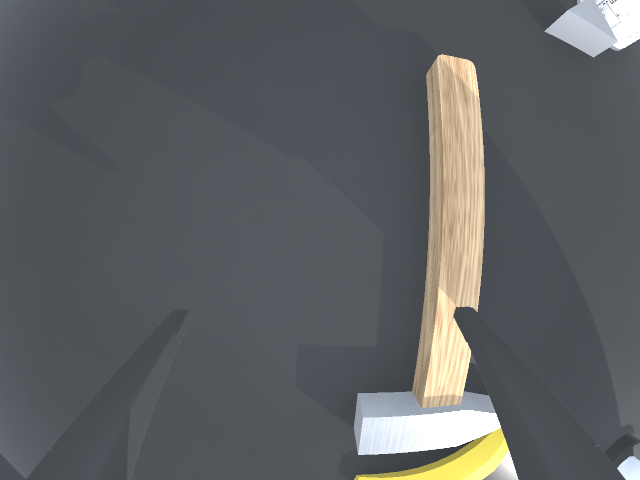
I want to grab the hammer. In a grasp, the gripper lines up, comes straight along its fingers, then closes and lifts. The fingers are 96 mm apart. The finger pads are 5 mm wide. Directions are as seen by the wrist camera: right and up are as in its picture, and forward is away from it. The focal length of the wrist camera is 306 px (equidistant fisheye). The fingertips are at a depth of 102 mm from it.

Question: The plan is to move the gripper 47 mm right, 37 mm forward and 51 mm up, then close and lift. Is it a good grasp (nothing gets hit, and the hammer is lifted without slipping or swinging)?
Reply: No
